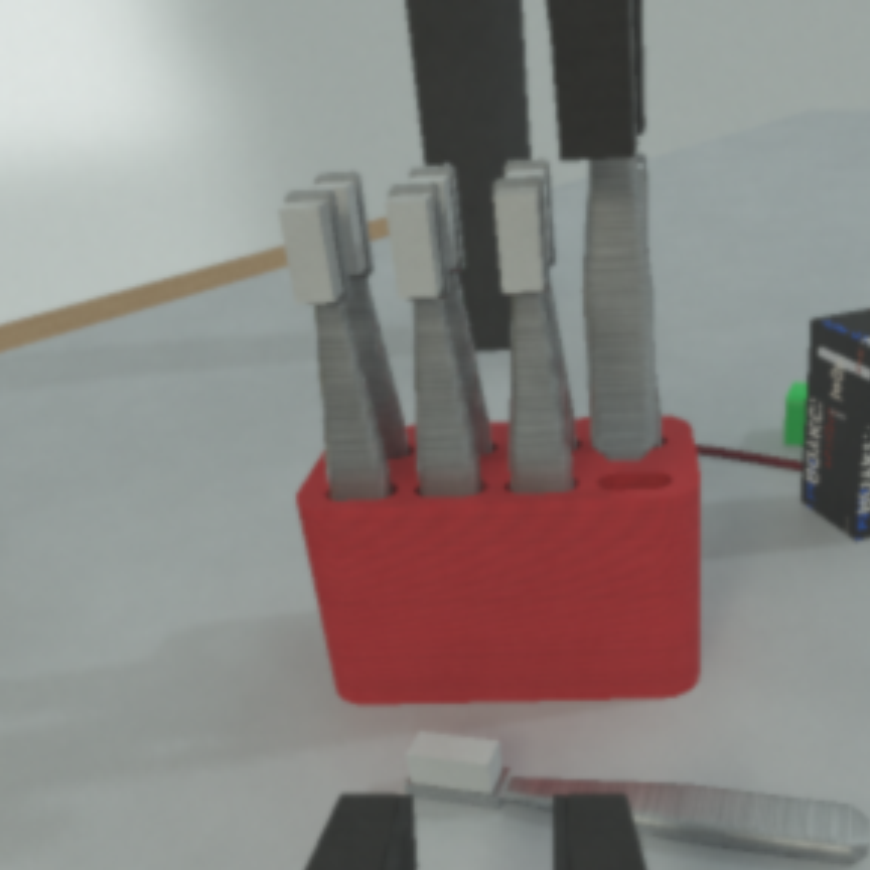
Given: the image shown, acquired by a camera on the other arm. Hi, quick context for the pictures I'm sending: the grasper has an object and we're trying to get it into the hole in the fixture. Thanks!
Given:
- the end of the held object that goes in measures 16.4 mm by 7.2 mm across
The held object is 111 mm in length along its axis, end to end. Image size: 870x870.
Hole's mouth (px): (634, 481)
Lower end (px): (624, 457)
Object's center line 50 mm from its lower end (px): (616, 256)
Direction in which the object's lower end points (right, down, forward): [0.08, 0.86, 0.51]
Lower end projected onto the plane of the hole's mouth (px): (625, 489)
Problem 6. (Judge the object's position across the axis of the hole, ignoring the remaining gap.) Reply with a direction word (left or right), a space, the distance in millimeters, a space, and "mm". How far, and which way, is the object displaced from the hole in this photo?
left 2.3 mm
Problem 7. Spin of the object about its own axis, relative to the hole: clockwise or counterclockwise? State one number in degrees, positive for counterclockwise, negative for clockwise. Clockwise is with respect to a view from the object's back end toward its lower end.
-2.7
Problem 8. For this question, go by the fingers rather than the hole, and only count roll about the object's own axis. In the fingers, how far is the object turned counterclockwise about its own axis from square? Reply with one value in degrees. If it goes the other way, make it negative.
2.5
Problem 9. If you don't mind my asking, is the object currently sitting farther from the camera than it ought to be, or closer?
closer
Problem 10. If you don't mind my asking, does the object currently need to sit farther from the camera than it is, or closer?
farther
